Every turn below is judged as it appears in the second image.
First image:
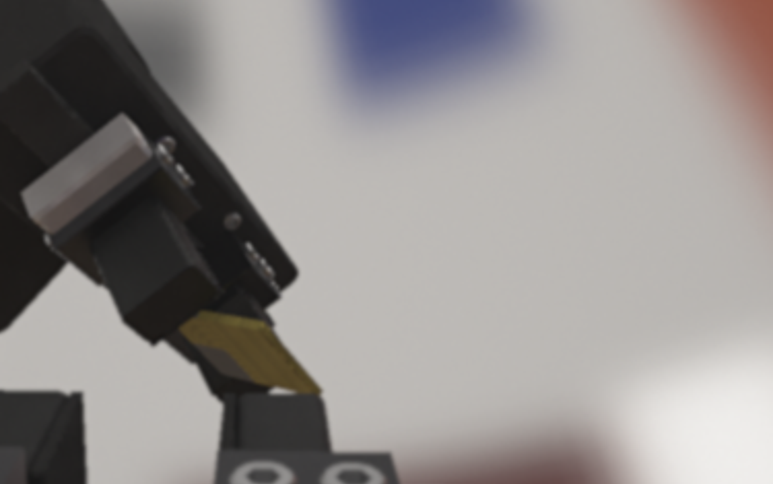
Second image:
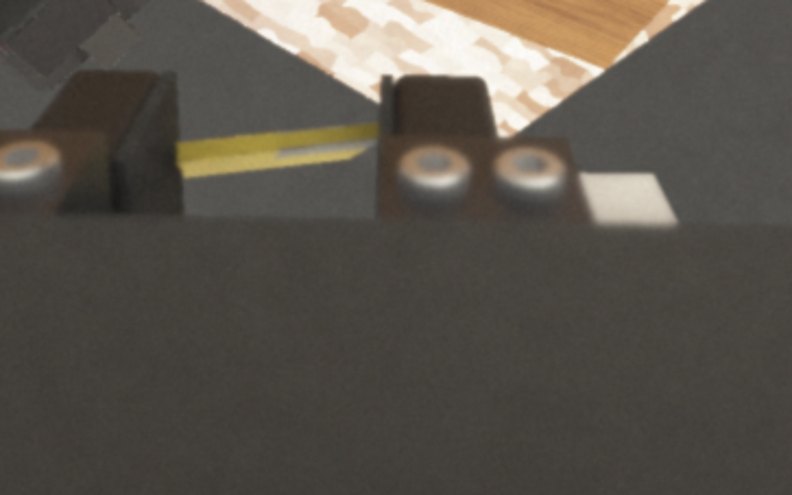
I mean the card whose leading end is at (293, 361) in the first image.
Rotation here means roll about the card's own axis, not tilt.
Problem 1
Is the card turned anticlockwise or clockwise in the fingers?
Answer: Anticlockwise
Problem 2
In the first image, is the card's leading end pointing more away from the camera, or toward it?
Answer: Toward
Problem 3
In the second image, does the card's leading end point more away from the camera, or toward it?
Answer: Away
